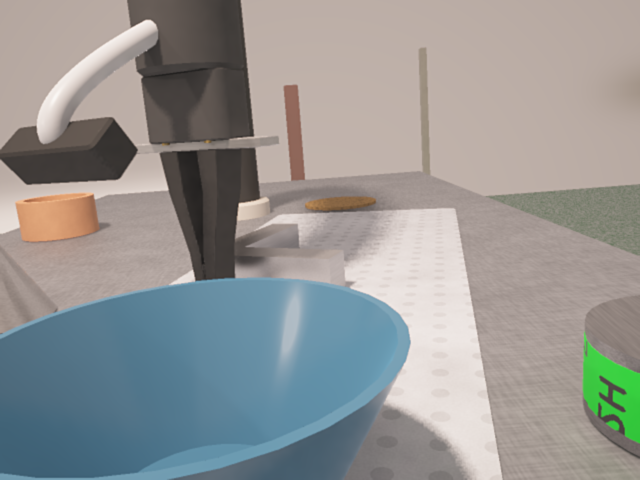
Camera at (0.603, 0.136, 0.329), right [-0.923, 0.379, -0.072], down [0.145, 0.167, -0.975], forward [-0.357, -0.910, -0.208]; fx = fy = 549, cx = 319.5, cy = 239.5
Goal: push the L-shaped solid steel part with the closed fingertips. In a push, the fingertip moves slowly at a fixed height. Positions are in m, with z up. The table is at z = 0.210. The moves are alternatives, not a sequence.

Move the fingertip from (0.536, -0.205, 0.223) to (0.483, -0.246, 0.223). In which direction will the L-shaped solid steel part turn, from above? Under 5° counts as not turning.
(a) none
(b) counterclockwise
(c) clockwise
b

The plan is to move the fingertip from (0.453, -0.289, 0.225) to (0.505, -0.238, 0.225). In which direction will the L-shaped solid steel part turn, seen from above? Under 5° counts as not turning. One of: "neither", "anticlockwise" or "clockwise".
clockwise

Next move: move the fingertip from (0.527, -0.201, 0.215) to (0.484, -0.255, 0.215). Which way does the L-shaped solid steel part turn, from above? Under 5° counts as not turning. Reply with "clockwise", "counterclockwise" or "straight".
counterclockwise
